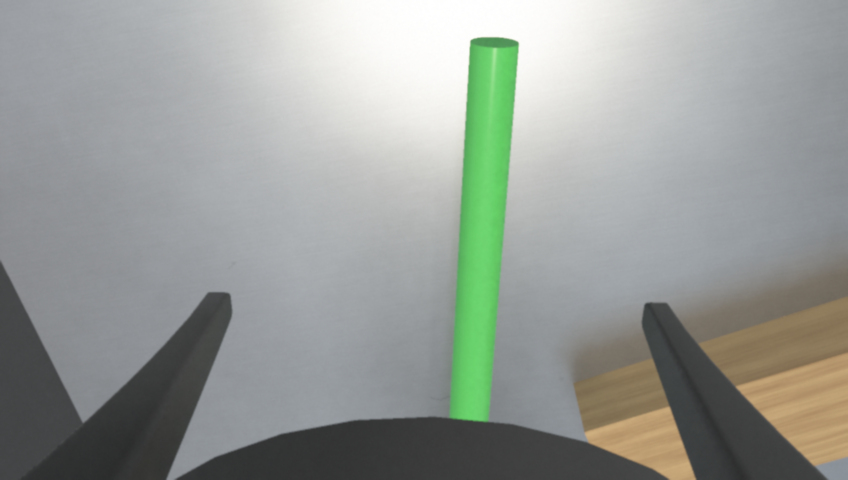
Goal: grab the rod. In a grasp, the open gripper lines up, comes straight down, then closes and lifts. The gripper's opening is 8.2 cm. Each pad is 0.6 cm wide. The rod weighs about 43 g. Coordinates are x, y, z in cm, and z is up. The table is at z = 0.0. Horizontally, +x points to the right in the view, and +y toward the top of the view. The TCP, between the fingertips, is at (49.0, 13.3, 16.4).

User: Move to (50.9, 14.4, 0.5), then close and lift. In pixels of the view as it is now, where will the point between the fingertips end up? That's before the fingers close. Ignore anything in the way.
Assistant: (493, 57)

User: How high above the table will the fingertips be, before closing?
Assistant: 0.5 cm

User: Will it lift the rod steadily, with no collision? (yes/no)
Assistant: yes

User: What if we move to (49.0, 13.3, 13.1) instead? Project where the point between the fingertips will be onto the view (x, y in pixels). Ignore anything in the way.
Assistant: (437, 234)
